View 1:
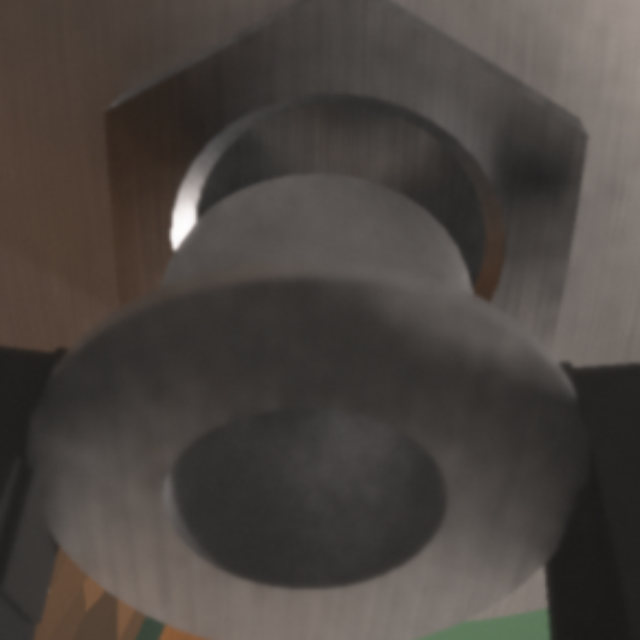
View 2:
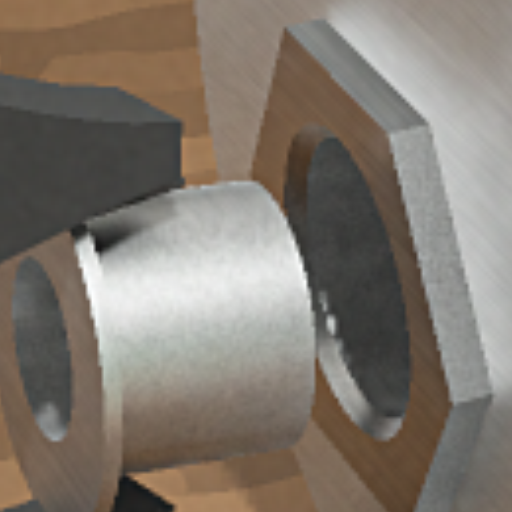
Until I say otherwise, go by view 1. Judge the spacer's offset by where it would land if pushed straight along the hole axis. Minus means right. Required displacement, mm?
-0.7 mm
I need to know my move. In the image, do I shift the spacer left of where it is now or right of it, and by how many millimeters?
Right of it, 0.7 mm
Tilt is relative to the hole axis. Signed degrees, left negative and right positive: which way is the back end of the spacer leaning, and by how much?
+6°
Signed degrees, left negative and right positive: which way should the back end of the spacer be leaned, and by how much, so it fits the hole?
-6°
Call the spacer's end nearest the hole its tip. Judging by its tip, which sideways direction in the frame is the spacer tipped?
Left
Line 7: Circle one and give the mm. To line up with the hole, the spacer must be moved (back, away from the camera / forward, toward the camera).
Forward, toward the camera, 1.2 mm
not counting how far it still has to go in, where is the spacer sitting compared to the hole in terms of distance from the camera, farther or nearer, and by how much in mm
farther, 1.2 mm
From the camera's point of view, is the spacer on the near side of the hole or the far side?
The far side.
